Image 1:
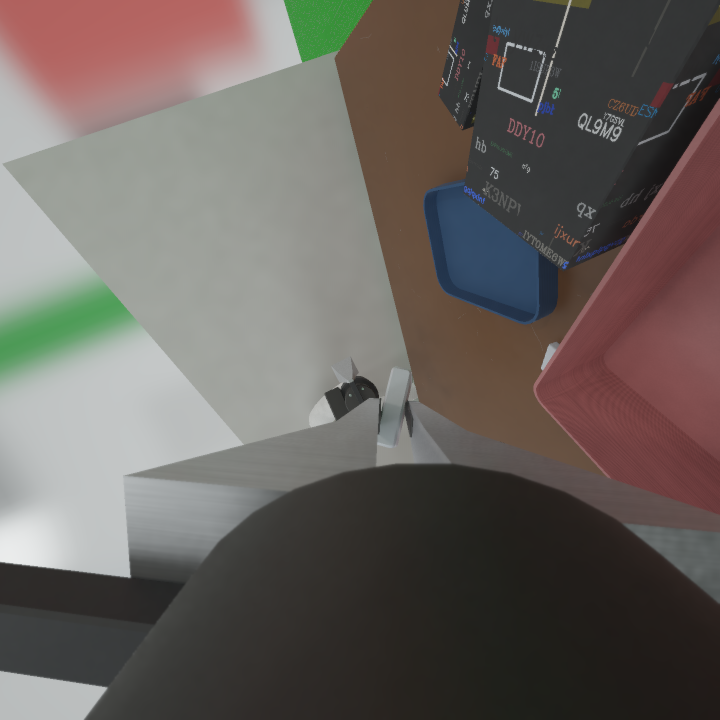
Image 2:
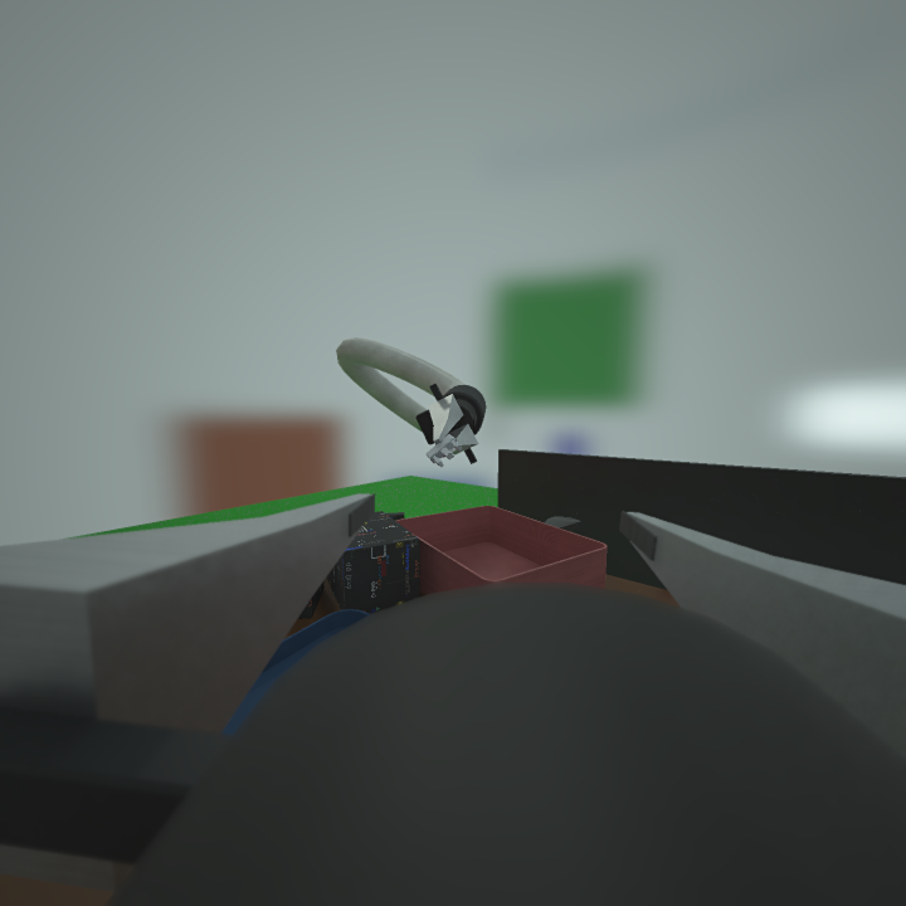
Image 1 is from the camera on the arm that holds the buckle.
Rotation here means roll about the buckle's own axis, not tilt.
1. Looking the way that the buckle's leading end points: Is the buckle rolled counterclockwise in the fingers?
No
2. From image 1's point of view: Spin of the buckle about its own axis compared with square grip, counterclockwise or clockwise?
Clockwise
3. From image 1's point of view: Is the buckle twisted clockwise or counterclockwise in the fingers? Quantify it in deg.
Clockwise, 11°
